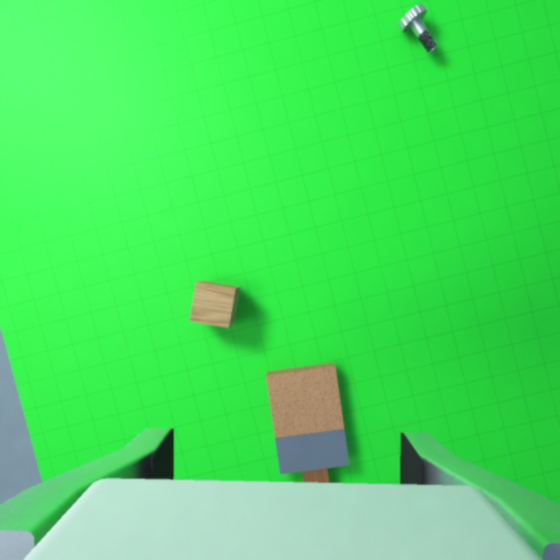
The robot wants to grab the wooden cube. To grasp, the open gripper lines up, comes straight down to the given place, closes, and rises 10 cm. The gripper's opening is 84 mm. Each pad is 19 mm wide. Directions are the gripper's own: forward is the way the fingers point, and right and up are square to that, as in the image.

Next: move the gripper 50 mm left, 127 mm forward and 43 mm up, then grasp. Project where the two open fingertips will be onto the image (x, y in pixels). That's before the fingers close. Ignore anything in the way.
(154, 305) and (275, 307)

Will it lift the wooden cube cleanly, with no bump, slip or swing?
Yes.

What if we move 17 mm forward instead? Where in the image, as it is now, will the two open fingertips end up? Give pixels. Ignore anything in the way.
(185, 434) and (388, 438)

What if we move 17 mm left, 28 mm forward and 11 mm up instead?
(153, 399) and (343, 403)
